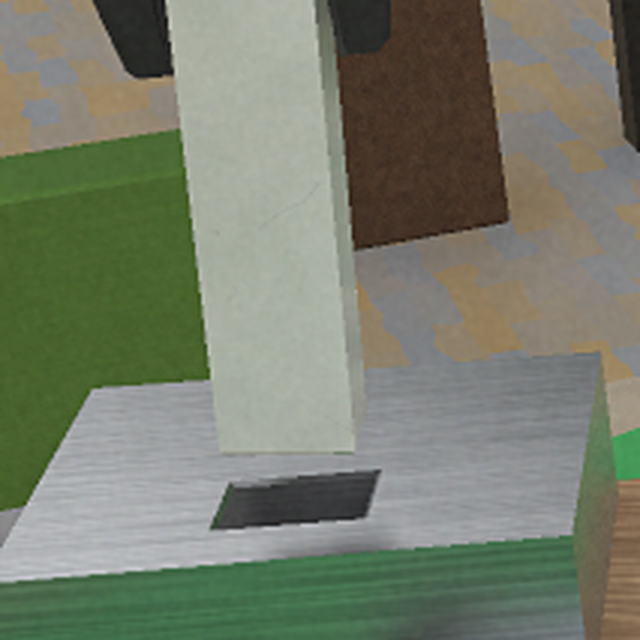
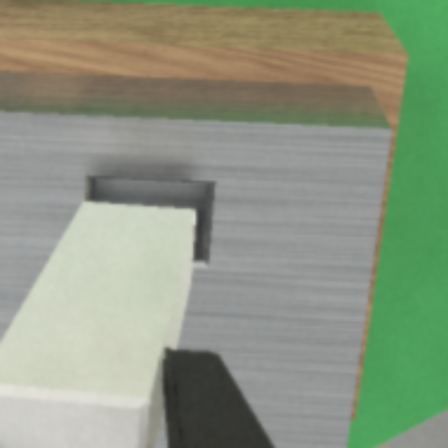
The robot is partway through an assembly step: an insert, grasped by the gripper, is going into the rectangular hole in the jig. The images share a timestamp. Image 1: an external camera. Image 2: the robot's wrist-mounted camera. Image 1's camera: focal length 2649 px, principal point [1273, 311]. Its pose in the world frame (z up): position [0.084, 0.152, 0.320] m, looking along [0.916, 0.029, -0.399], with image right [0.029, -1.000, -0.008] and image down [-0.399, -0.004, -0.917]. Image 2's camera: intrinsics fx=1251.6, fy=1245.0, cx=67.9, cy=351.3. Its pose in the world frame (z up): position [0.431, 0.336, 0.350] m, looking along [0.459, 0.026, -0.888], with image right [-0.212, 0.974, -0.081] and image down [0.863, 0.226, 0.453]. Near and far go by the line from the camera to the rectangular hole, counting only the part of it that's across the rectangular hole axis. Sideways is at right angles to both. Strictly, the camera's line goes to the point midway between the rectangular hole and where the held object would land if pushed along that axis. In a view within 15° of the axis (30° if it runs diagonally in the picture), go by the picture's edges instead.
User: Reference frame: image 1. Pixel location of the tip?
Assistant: [295, 435]
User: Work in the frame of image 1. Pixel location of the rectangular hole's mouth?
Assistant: [297, 499]
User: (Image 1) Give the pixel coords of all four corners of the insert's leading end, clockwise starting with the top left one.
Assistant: [241, 417], [360, 416], [350, 454], [228, 455]
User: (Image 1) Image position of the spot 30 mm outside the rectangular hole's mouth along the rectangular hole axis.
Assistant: [272, 358]
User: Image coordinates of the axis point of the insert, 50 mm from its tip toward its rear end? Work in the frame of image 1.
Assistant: [270, 200]
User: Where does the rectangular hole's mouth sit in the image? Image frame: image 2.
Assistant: [148, 222]
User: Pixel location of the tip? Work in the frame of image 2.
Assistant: [138, 240]
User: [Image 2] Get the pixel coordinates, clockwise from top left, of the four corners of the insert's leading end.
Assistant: [89, 206], [190, 213], [186, 275], [87, 267]
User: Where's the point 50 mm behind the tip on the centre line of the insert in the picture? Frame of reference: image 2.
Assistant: [108, 317]
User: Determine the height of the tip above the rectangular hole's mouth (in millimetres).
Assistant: 14.1 mm
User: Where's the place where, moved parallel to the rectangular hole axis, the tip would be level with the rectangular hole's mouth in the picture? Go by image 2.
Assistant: [139, 217]
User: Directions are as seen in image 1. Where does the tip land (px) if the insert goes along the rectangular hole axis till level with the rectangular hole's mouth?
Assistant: [306, 501]
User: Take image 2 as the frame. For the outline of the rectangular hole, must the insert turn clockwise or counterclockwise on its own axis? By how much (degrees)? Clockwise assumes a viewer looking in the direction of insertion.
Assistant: 0 degrees
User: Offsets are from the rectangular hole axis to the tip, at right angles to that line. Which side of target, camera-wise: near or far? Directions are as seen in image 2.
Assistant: Near.
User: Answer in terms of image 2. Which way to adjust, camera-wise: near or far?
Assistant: Far.
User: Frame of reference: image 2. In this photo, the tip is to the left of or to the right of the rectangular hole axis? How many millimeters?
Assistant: Left, 1.9 mm
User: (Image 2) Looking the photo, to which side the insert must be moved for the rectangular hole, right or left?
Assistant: Right
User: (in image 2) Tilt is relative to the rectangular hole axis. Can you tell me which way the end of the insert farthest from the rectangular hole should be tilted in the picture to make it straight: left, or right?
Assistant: Right
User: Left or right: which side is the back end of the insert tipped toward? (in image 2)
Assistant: Left
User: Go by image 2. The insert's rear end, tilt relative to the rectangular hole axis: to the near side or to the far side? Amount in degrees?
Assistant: Near side, 5 degrees
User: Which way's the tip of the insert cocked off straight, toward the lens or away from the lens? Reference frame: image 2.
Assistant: Away
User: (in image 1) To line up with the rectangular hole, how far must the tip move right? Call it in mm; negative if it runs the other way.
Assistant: -1.6
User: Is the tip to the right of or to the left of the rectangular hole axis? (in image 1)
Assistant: Right
